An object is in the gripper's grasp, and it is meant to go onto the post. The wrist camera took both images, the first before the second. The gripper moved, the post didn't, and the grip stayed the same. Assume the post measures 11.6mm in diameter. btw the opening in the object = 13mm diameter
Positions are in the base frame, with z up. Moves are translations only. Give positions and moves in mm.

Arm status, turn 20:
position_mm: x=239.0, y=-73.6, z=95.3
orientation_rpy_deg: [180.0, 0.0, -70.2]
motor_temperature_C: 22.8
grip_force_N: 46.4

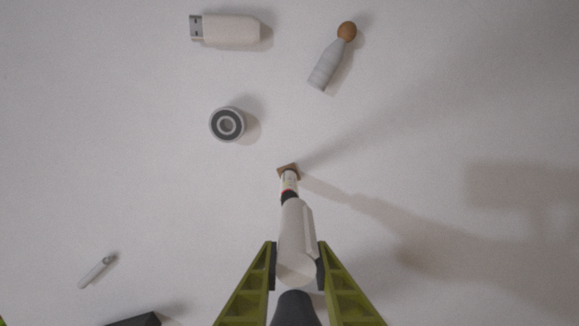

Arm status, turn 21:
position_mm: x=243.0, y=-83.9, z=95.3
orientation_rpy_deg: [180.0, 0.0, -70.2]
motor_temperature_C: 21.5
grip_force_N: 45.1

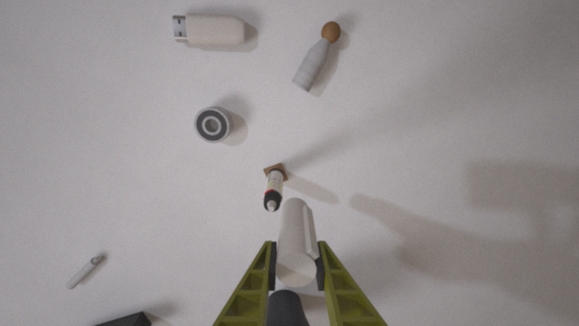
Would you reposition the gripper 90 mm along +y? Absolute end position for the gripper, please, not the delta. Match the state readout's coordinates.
x=243.0, y=6.1, z=95.3

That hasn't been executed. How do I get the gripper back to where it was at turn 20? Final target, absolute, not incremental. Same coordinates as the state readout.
x=239.0, y=-73.6, z=95.3
